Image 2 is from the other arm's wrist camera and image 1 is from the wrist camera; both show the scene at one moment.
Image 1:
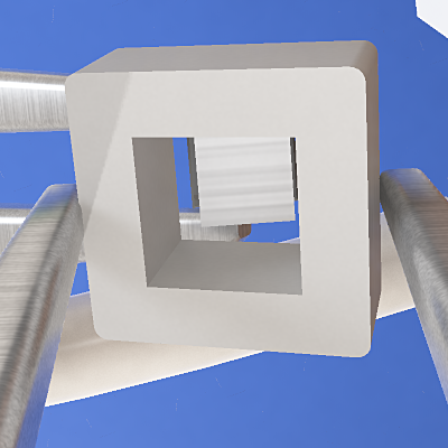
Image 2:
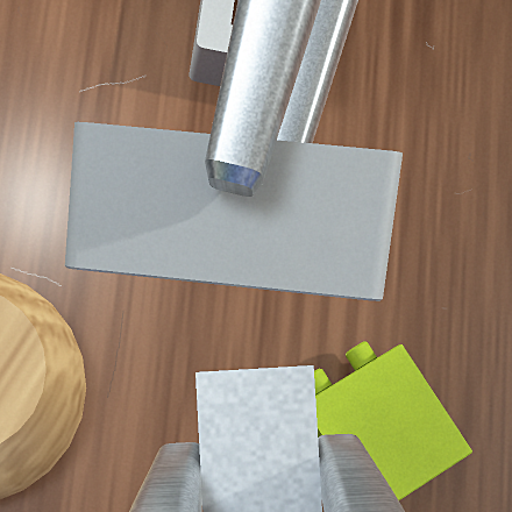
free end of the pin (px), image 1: (244, 177)
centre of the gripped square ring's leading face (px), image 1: (245, 174)
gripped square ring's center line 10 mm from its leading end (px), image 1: (231, 194)
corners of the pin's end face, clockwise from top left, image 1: (193, 134), (289, 126), (295, 220), (201, 227)
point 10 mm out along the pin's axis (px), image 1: (245, 185)
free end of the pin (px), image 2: (254, 374)
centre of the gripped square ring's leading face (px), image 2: (231, 276)
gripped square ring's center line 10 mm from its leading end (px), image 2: (237, 212)
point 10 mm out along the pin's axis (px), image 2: (251, 311)
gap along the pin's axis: 15.8 mm
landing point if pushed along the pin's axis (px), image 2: (236, 375)
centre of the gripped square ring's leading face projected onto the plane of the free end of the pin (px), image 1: (243, 162)
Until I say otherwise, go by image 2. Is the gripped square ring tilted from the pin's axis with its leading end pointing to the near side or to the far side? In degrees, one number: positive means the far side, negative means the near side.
+14
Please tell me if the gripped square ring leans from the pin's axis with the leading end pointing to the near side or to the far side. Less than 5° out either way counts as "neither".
far side
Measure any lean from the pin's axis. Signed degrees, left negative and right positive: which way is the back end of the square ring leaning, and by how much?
+9°
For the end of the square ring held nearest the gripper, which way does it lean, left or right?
right
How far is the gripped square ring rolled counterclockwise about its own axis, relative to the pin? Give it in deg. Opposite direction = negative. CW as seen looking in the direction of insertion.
-2
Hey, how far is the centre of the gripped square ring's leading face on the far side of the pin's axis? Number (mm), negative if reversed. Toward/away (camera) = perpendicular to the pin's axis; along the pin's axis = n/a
+0.1
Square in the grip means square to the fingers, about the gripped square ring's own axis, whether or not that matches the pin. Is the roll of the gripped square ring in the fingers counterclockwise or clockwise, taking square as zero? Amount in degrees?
1° counterclockwise
